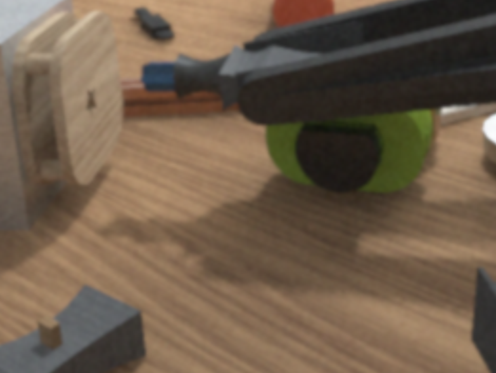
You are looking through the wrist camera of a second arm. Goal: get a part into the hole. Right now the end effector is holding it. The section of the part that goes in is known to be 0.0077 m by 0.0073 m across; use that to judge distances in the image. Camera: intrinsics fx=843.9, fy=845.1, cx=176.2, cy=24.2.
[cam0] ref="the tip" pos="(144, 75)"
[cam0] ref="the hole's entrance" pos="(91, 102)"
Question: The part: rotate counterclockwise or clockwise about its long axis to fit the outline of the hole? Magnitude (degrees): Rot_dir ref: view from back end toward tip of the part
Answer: Can't tell exactly from this view: somewhere between 22.0° clockwise and 8.0° counterclockwise. A closer look or another angle would help.
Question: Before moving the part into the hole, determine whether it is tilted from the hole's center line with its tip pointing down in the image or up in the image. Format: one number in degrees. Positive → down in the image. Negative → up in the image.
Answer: -1.1
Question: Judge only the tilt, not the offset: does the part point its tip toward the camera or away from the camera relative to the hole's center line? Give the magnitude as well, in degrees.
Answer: away, 2.9°
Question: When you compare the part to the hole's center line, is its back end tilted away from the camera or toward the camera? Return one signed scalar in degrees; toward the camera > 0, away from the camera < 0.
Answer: 2.9
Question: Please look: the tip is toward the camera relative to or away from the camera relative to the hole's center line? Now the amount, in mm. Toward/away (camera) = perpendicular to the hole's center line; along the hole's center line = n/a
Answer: toward, 1.9 mm
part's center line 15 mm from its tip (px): (201, 76)
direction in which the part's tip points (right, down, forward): [-0.96, 0.01, 0.29]
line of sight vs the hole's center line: 70.3°
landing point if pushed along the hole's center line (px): (88, 76)
